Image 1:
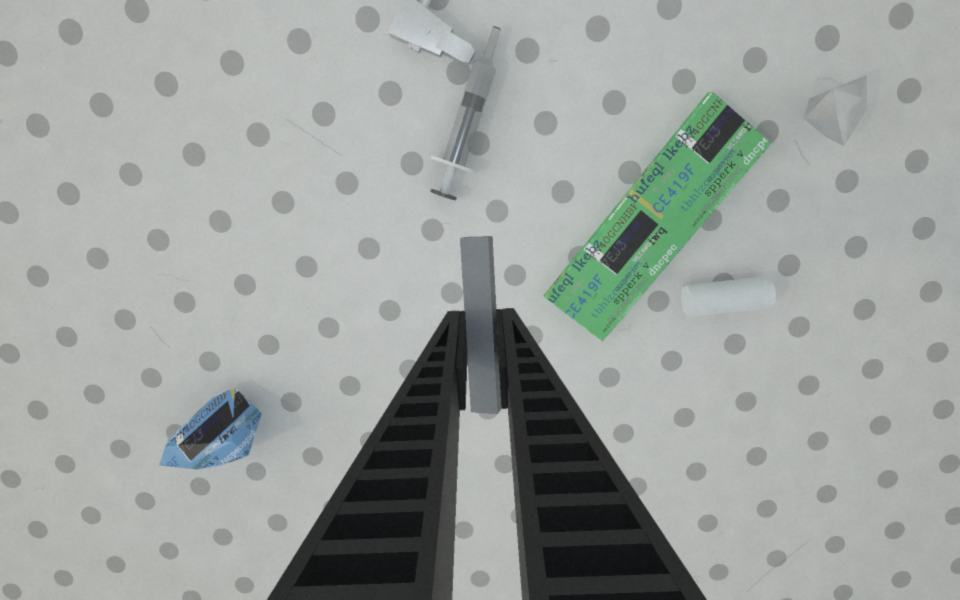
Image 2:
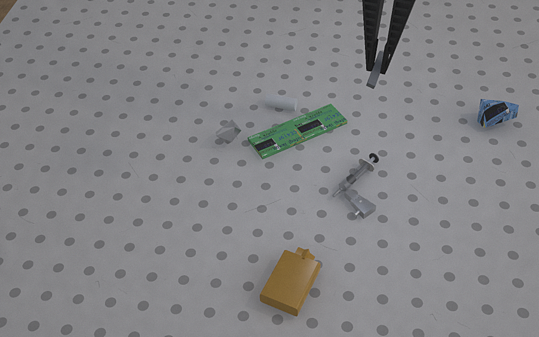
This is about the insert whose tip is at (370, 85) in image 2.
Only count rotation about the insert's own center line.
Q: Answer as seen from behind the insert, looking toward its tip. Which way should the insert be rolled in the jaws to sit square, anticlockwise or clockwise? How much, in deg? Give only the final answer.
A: clockwise, 18°
